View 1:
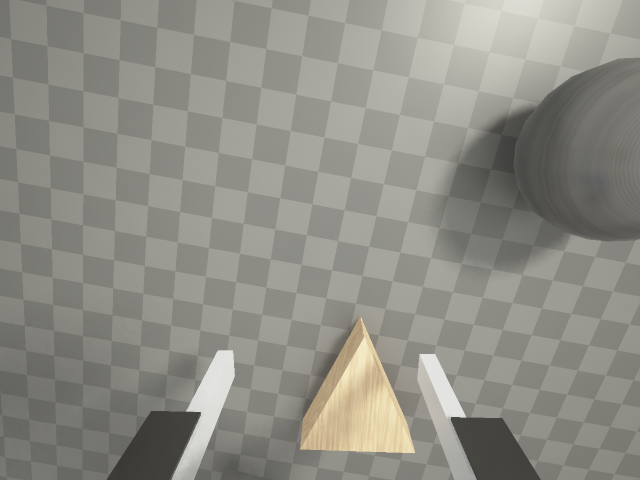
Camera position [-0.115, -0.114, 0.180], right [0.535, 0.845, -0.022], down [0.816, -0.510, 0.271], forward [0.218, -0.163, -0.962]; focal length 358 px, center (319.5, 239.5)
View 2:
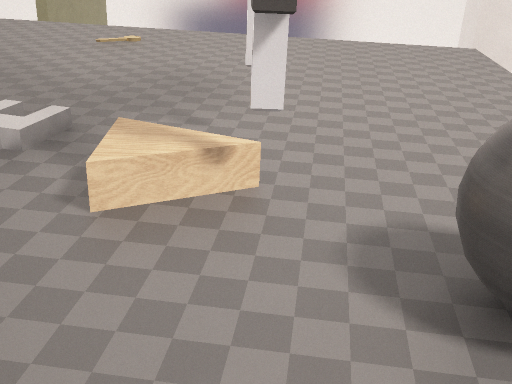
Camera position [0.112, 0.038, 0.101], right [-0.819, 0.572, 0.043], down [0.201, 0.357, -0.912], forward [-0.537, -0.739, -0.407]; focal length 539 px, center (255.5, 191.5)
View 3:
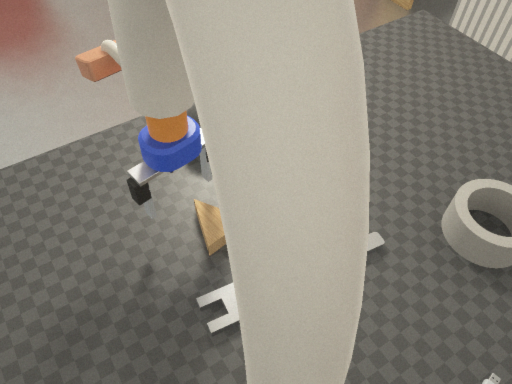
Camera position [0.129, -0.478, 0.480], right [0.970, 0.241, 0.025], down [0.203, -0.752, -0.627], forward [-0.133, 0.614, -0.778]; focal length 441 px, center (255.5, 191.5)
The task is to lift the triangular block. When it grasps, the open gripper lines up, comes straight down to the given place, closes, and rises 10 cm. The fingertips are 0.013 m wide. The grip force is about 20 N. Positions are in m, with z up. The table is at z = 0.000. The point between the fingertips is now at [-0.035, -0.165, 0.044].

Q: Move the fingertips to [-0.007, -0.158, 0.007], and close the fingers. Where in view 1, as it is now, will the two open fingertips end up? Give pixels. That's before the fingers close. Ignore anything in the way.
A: [291, 354] and [437, 356]

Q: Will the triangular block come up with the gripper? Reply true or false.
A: true
